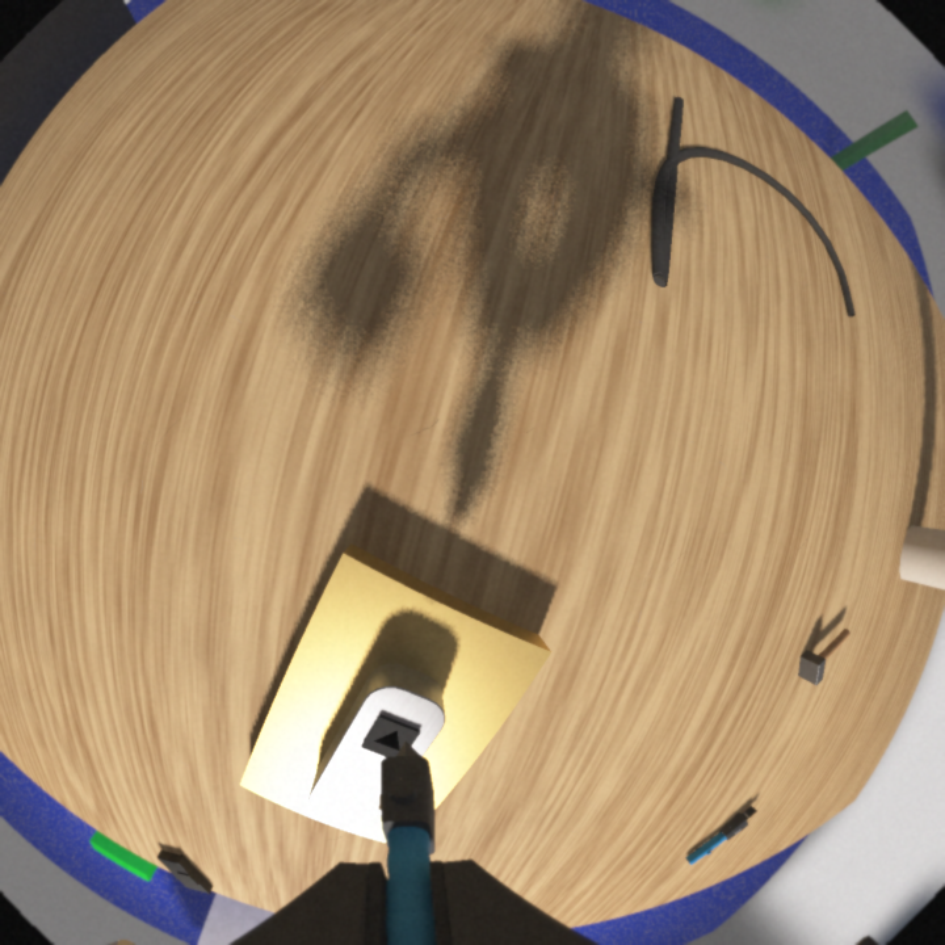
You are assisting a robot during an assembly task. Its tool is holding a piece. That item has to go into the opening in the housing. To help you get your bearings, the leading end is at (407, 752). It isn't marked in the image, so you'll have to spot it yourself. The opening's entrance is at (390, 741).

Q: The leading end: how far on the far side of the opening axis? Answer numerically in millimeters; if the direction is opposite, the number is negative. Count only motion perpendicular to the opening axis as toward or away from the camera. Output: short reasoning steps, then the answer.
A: Leading end at (407, 752), opening at (390, 741)
Gap along the axis ≈ 12.7 mm
Pushed straight in, it lands at (408, 725)
Its miss has a component of 16.9 px to the near side
Scale that way ≈ 2.38 px/mm
Offset = 16.9 / 2.38 = 7.1 mm
So: -7.1
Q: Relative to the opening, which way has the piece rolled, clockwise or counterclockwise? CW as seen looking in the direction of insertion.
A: counterclockwise
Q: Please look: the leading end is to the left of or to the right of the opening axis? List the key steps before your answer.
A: Leading end at (407, 752), opening at (390, 741)
Gap along the axis ≈ 12.7 mm
Pushed straight in, it lands at (408, 725)
Its miss has a component of 17.2 px right
Scale that way ≈ 3.32 px/mm
Offset = 17.2 / 3.32 = 5.2 mm
So: right
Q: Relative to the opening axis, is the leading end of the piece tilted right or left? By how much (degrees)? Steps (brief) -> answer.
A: Leading end at (407, 752)
50 mm back along its center line: (411, 912)
If it were straight, that would be at (411, 912)
The difference has a component of 0.0 px right
At about 5.73 px/mm, that's 0.0 / 5.73 = 0.0 mm
Its tail end leans asin(0.0 / 50) = 0° that way
So: 0 deg
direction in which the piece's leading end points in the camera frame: [-0.13, -0.03, 0.99]
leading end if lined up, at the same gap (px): (388, 768)
